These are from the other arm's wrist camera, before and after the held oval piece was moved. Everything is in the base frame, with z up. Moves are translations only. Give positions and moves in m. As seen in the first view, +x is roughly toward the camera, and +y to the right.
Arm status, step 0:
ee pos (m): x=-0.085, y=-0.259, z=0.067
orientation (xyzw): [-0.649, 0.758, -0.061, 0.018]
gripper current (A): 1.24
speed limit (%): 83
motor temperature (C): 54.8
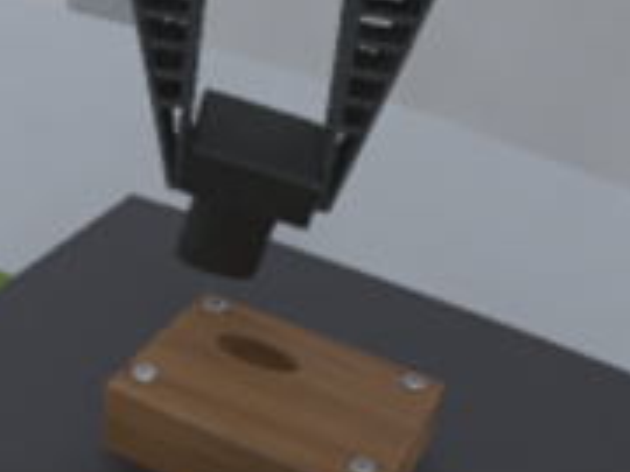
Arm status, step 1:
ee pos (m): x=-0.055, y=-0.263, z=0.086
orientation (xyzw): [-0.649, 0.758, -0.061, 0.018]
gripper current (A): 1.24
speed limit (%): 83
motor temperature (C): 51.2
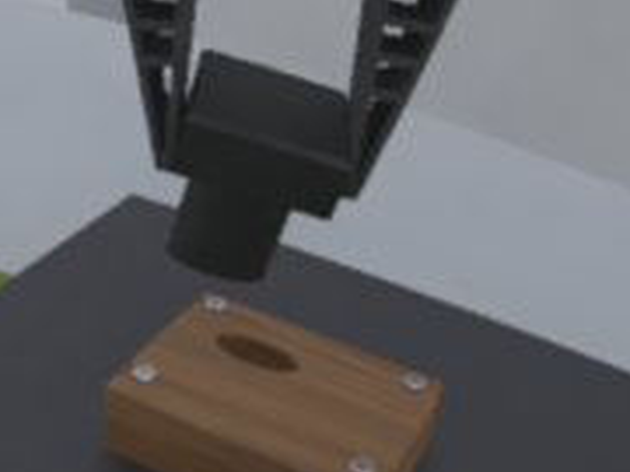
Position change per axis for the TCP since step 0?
x=0.030, y=-0.004, z=0.019

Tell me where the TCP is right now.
x=-0.055, y=-0.263, z=0.086
